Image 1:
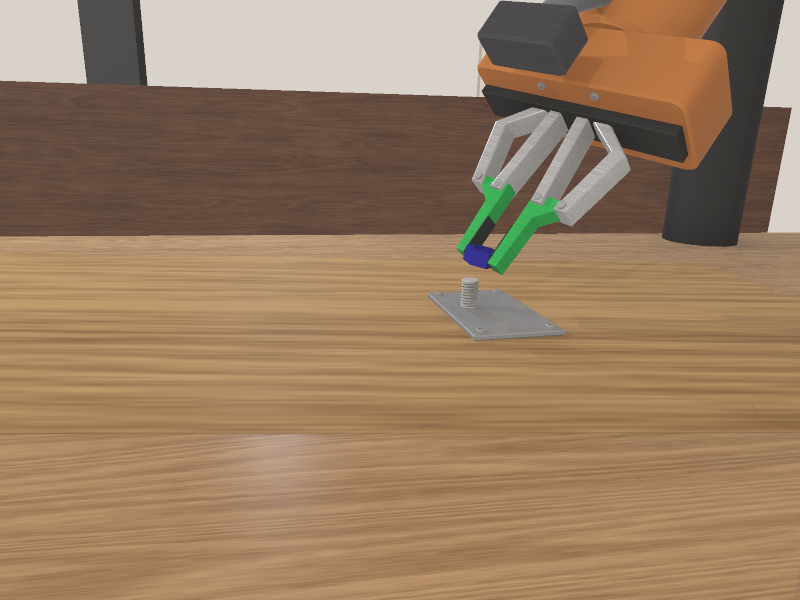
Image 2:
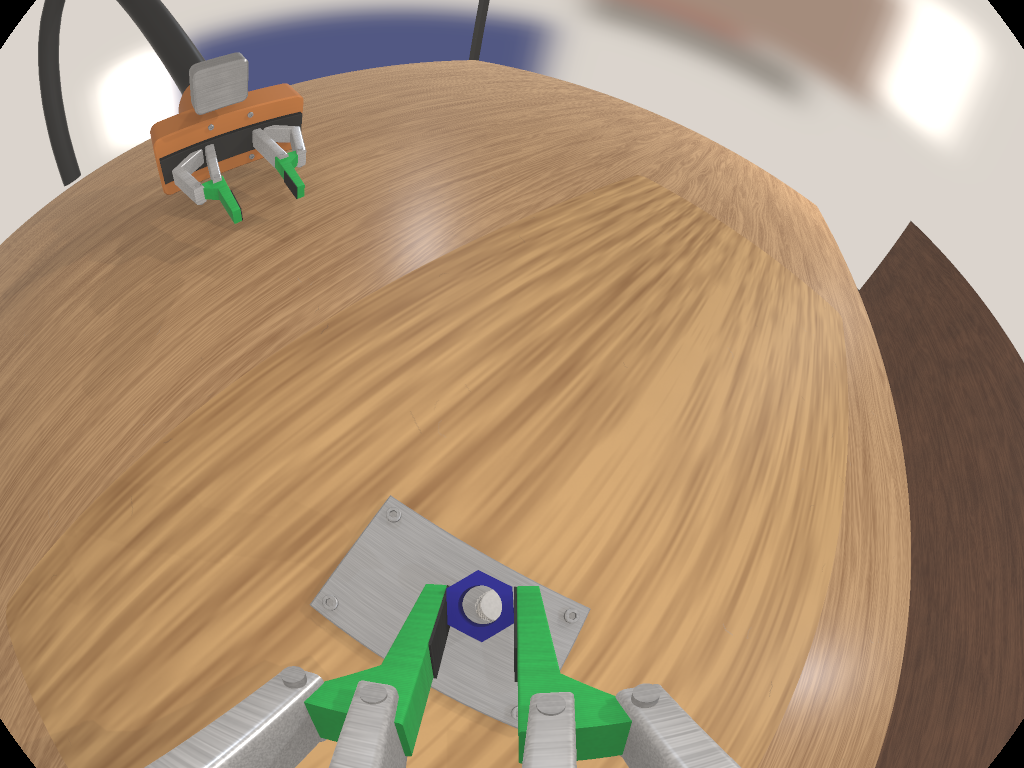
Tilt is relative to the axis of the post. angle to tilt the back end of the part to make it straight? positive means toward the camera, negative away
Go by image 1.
-2.9°
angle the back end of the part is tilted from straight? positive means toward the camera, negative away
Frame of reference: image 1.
+2.9°
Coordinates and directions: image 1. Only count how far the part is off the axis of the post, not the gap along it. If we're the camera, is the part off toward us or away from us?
toward us
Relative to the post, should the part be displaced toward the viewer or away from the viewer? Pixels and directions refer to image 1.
Away from the viewer
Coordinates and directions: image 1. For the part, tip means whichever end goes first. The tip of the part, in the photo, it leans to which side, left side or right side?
left
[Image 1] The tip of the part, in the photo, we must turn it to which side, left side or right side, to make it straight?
right
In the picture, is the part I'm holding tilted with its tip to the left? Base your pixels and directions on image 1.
Yes
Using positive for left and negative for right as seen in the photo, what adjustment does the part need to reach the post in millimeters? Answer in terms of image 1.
+4.2 mm
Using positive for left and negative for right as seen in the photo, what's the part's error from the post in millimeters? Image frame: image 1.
-4.2 mm
